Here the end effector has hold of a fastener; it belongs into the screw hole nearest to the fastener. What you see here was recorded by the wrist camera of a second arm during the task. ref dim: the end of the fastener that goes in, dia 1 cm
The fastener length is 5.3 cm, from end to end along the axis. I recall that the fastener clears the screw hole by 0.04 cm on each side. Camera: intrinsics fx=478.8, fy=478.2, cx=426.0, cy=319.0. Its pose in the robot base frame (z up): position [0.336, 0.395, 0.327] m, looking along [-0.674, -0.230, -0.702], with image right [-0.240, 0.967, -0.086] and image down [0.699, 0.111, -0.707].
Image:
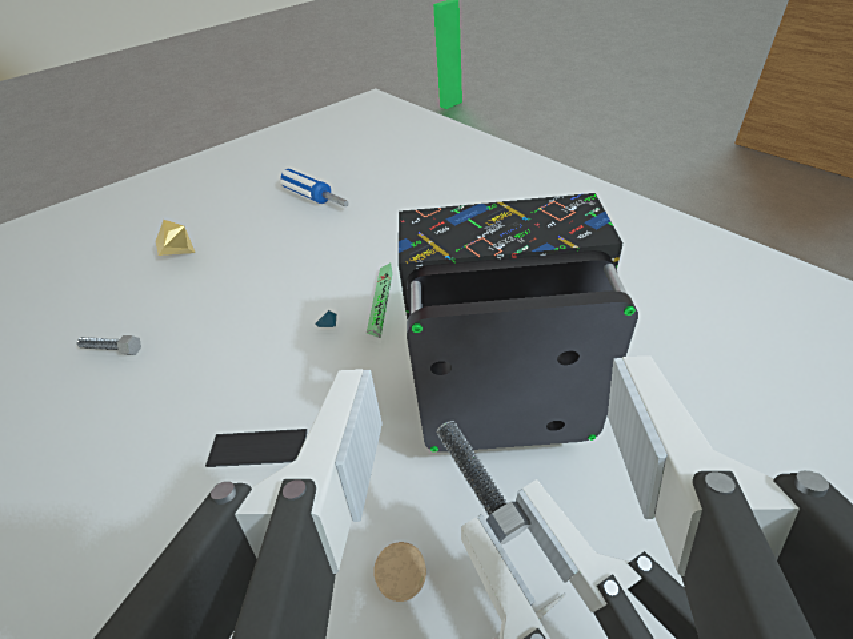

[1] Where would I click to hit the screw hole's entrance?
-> (441, 368)
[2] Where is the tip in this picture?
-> (445, 427)
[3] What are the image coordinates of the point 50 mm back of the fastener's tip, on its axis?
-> (510, 528)
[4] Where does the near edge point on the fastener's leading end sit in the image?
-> (445, 422)
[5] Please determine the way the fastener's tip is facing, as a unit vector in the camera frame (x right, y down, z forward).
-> [-0.49, -0.68, 0.55]
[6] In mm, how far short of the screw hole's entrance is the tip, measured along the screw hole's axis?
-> 33.1 mm
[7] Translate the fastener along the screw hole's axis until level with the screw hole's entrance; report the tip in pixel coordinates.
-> (441, 370)
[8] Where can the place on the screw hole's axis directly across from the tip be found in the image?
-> (445, 425)
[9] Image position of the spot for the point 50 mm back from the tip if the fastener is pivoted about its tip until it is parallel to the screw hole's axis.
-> (453, 541)
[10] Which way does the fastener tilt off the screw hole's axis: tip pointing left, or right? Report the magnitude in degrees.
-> Left, 27 deg
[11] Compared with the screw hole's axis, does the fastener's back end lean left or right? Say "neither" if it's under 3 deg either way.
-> Right
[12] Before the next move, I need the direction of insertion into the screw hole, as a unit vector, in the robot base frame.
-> [-0.96, -0.27, 0.00]
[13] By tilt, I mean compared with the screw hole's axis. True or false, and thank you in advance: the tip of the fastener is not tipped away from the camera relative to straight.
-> True
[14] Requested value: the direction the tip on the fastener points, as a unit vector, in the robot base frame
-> [-0.73, -0.67, 0.13]
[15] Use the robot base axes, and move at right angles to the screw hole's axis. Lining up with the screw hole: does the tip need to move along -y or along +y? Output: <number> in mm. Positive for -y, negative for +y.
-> 0.1
